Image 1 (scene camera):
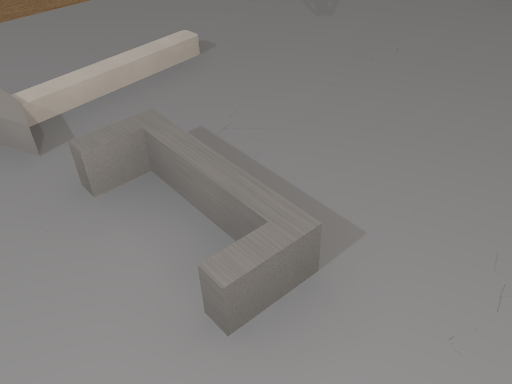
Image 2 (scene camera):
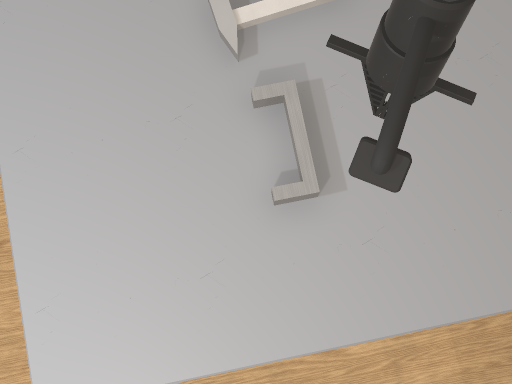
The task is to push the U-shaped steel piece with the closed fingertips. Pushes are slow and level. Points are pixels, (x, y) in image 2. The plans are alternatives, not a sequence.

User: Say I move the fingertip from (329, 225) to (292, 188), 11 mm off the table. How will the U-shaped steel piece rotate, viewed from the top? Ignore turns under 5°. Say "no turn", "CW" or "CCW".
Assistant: CW

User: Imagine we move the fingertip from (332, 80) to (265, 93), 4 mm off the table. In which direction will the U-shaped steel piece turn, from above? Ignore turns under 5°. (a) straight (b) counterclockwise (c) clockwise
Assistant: b

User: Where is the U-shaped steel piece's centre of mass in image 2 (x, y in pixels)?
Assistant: (292, 141)

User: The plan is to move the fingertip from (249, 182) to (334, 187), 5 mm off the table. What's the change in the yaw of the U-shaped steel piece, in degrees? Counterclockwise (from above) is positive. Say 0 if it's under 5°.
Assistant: 33

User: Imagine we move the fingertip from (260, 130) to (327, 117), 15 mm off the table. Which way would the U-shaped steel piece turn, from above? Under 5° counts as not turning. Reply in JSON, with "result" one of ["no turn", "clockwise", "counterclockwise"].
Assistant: {"result": "clockwise"}

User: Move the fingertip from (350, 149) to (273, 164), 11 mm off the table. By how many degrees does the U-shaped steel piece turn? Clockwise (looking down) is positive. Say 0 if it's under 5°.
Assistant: 36
